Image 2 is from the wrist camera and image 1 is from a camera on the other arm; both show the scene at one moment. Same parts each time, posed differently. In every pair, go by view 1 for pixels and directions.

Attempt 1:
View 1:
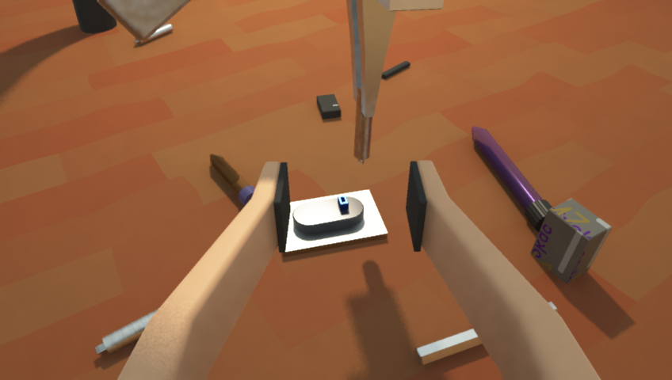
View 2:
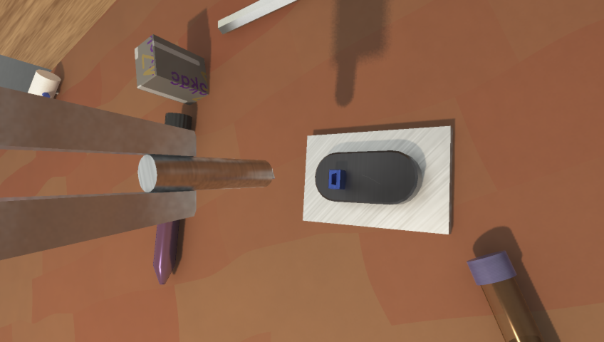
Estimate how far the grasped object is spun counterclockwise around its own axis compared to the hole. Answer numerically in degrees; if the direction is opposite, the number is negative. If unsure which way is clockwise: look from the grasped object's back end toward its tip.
20.4

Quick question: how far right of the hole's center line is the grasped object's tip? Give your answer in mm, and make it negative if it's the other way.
10.6

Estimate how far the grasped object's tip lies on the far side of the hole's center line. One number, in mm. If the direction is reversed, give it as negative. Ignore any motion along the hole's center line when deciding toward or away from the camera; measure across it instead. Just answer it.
3.4

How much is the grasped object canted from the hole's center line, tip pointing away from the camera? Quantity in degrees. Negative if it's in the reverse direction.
-6.0

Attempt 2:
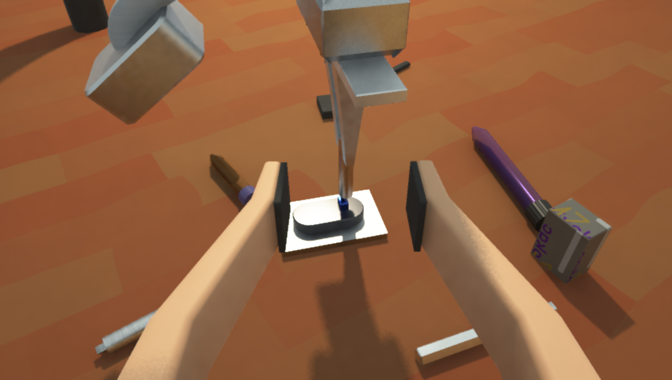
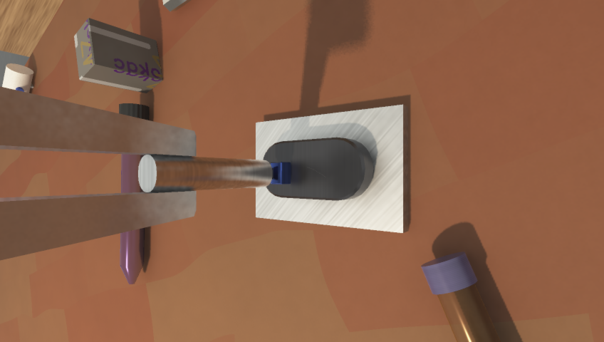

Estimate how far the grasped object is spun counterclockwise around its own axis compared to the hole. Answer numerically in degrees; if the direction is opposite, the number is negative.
0.0

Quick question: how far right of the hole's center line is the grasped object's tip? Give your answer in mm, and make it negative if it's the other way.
1.6

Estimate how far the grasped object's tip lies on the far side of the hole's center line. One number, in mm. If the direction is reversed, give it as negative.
0.6

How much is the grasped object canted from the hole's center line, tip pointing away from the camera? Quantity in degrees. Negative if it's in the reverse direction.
0.0

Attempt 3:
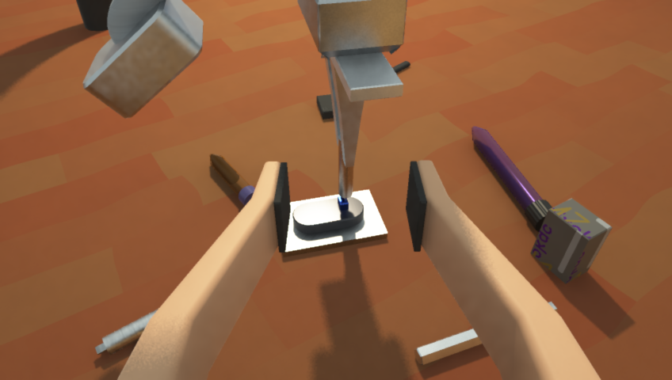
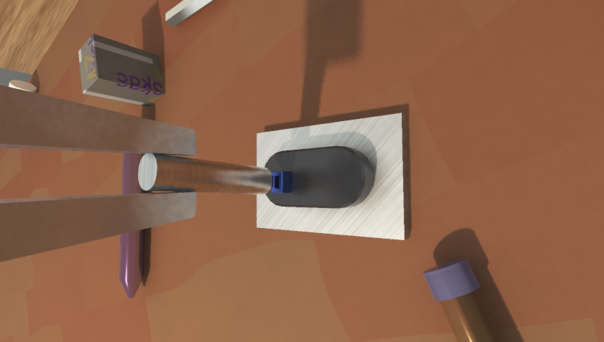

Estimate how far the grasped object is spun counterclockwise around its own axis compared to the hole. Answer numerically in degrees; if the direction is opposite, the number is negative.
-1.9

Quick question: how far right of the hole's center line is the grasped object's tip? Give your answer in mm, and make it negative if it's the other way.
1.4

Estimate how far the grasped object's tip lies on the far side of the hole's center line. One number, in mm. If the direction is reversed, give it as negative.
0.2

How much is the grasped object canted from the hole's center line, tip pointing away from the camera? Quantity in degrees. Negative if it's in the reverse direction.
2.3
